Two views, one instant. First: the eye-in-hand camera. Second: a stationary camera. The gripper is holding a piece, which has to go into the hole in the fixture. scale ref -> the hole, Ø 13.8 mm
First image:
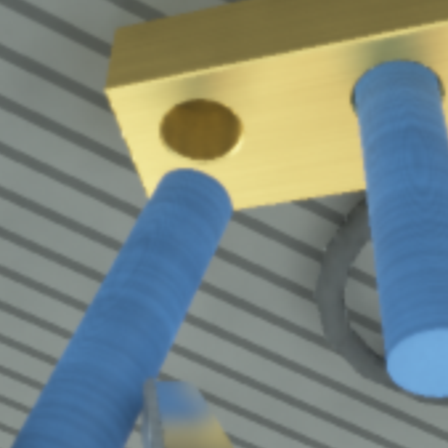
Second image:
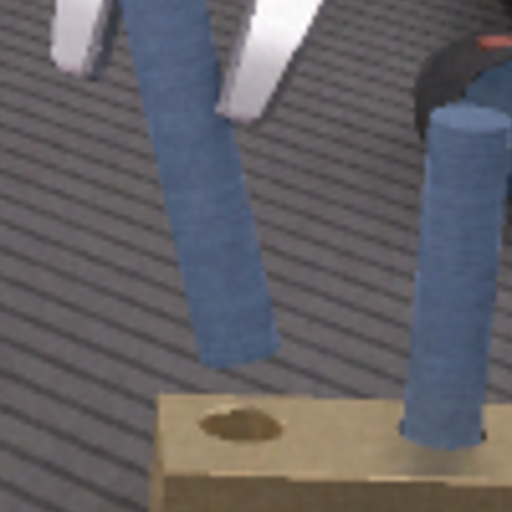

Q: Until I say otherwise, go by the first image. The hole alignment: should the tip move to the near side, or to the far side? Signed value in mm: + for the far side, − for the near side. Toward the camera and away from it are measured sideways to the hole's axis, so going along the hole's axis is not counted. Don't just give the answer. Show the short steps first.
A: The first image: tip at x=194, y=199, hole at x=201, y=132
The second image: tip at x=240, y=353, hole at x=242, y=424
Let g be the gap along the axis, d the offset away from the first image's camera, and s the offset to the right in the first image
s ≈ -0.4 mm
In the first image it looks 11.0 mm out along the axis: 0.64 g + 0.77 d = 11.0
In the second image it looks 11.3 mm out along the axis: 0.92 g - 0.39 d - 0.09 s = 11.3
Solving: g = 13.5 mm, d = 3.0 mm
Answer: -3.0
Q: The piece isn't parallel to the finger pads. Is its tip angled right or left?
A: Right
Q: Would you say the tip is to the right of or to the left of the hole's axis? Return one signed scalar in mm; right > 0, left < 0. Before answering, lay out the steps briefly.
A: Tip at x=194, y=199, hole at x=201, y=132
Gap along the axis ≈ 13.6 mm
Pushed straight in, it lands at x=197, y=145
Its miss has a component of 2.6 px left
Scale that way ≈ 5.78 px/mm
Offset = 2.6 / 5.78 = 0.4 mm
Answer: -0.4
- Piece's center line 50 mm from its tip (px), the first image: x=72, y=439
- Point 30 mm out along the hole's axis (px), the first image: x=193, y=259
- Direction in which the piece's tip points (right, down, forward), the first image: [0.41, -0.58, 0.70]
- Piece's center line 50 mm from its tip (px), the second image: x=174, y=54
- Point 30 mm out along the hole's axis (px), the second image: x=254, y=252
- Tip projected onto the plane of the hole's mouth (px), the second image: x=235, y=430
